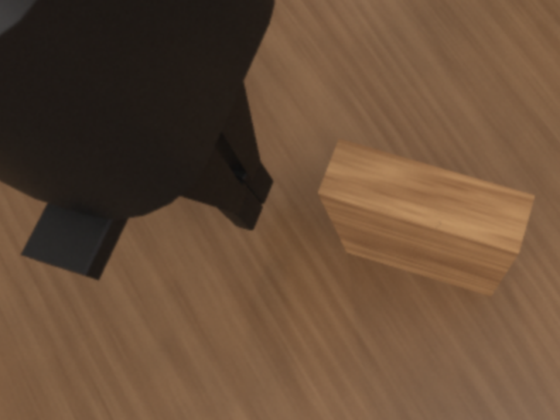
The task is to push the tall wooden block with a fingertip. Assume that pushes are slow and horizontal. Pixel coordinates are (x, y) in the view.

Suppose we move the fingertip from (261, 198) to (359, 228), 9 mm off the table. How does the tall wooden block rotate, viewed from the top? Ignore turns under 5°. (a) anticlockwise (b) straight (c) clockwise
b
